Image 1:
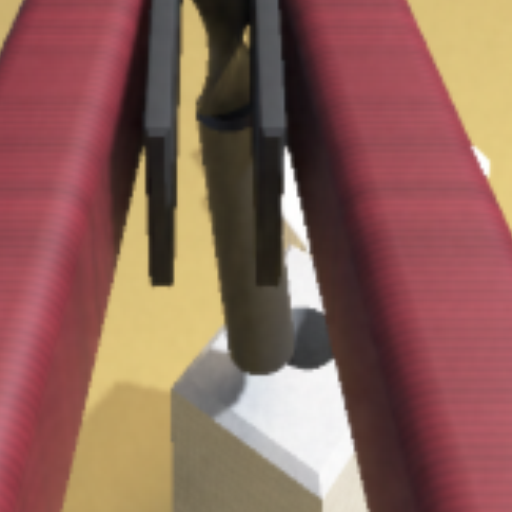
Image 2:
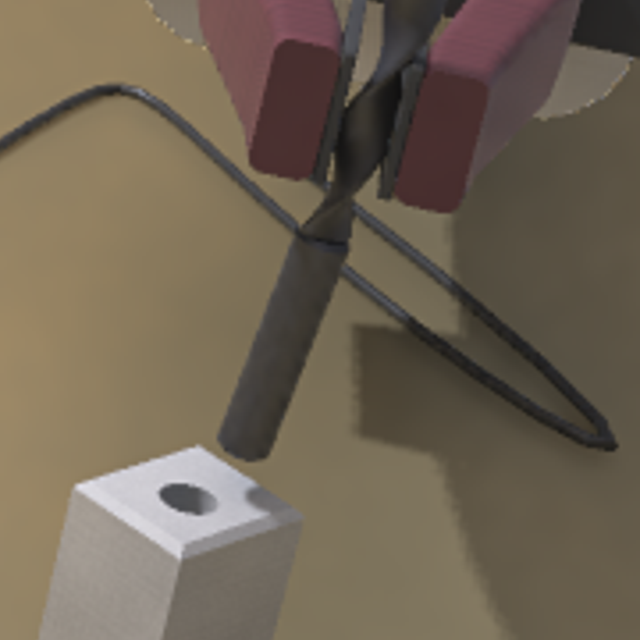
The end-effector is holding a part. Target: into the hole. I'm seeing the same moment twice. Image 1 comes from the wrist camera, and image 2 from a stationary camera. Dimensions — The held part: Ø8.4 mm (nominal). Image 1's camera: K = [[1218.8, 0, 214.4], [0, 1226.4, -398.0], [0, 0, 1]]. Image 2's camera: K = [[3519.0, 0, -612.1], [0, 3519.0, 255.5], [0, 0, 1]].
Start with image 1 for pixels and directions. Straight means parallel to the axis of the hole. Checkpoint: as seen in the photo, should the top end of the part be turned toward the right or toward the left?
right

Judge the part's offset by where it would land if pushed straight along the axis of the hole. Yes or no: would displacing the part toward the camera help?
No

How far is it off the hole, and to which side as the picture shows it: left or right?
5 mm to the left
